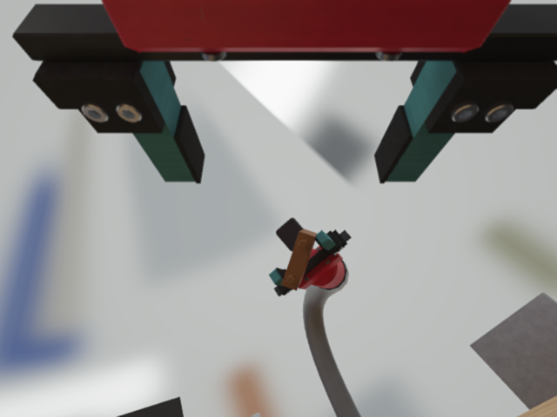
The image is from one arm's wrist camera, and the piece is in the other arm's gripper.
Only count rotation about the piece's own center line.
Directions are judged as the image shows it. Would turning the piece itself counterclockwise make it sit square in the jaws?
no
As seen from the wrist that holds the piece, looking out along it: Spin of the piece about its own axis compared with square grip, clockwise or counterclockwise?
clockwise
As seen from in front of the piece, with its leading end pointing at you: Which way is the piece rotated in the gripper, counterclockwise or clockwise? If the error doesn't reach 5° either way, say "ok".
counterclockwise
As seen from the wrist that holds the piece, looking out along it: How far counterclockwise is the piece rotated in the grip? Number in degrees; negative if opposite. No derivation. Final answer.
-30.9
